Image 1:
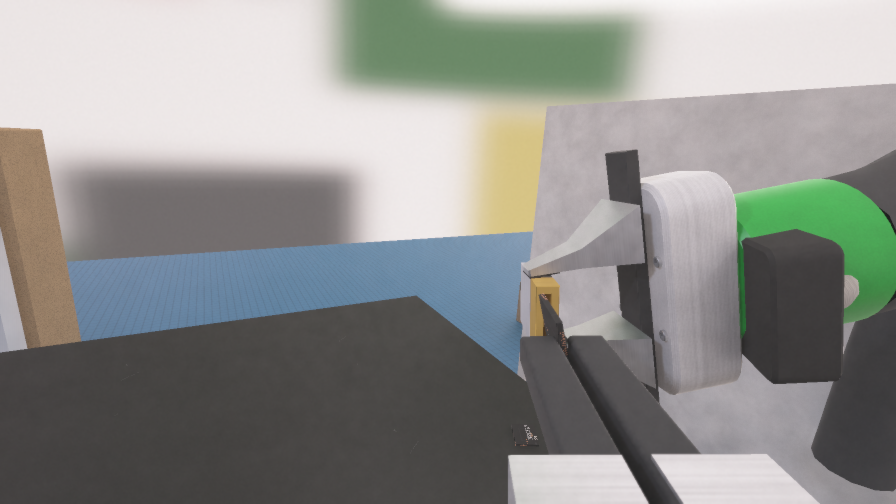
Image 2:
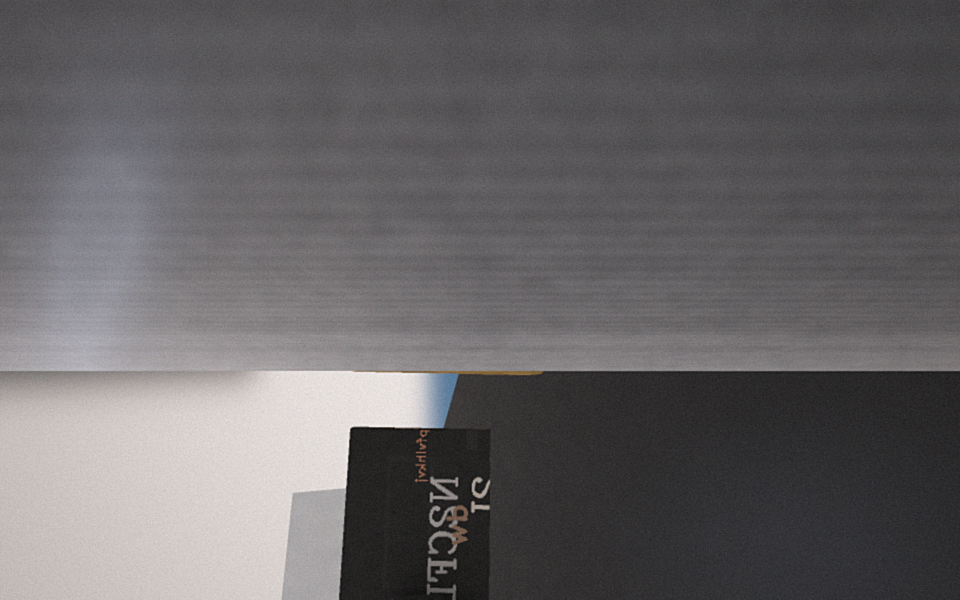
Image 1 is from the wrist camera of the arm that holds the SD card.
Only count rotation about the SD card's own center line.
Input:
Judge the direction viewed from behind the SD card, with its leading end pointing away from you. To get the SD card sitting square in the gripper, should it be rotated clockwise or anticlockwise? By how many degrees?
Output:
12° clockwise

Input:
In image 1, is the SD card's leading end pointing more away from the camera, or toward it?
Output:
Away
